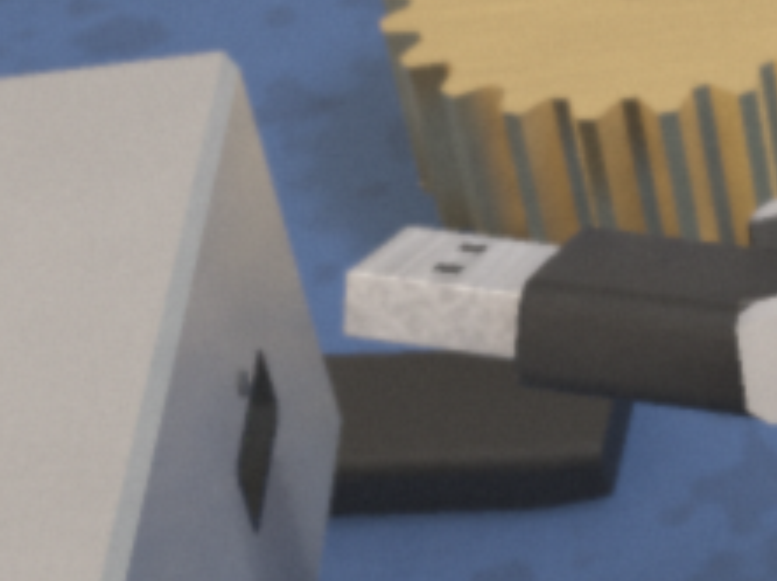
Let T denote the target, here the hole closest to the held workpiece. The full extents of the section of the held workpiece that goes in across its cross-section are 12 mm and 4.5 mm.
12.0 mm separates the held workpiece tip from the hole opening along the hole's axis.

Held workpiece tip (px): (375, 279)
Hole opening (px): (257, 439)
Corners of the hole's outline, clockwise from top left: (260, 356), (276, 407), (255, 526), (238, 473)
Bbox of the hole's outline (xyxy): [238, 356, 276, 526]
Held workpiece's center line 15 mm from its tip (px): (593, 308)
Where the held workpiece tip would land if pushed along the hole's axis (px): (193, 303)
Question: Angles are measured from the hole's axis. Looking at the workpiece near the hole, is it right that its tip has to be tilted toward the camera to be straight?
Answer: Yes
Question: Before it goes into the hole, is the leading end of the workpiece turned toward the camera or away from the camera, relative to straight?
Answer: away
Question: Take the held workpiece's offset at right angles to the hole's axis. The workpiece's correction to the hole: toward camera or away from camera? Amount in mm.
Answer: Away from camera, 14 mm.
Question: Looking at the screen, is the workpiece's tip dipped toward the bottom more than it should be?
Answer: No
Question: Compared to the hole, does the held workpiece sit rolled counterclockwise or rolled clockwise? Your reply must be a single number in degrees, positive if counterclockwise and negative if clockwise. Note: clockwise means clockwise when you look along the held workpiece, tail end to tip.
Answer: -24
